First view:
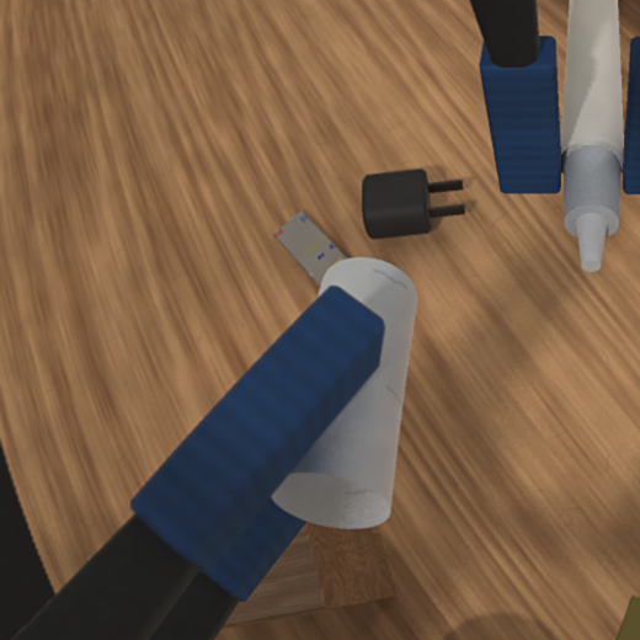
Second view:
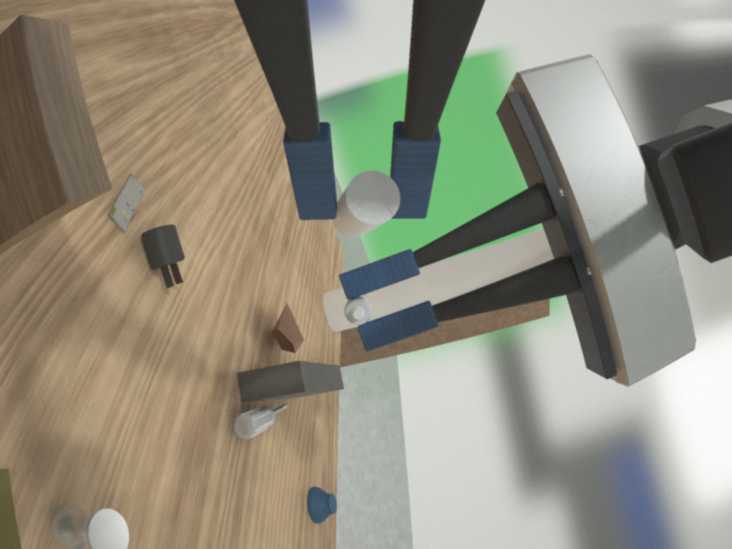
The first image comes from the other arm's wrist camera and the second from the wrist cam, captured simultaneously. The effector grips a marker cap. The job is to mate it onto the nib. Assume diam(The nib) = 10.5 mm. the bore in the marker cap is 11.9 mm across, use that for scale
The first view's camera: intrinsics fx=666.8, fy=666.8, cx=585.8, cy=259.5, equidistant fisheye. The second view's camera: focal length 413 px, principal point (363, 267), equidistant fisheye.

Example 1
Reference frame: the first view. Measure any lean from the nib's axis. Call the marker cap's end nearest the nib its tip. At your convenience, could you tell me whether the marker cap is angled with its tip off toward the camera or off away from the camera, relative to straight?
Away

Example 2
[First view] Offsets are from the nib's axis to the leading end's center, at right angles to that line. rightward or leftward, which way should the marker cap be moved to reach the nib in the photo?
rightward

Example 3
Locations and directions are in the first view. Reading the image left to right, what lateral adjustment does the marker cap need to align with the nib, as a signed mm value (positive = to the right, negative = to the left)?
+33.5 mm

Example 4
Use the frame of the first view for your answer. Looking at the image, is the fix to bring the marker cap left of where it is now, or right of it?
The fix is to bring it right.

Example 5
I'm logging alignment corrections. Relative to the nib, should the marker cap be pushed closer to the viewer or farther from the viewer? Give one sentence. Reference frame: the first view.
It should be pushed farther from the viewer.

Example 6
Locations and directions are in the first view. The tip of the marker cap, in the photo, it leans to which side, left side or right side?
left

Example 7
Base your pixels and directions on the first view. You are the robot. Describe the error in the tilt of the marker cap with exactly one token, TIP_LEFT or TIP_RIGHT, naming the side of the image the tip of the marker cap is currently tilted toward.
TIP_LEFT

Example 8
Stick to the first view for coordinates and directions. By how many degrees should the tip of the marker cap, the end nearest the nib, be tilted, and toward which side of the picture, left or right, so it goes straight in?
3° to the right
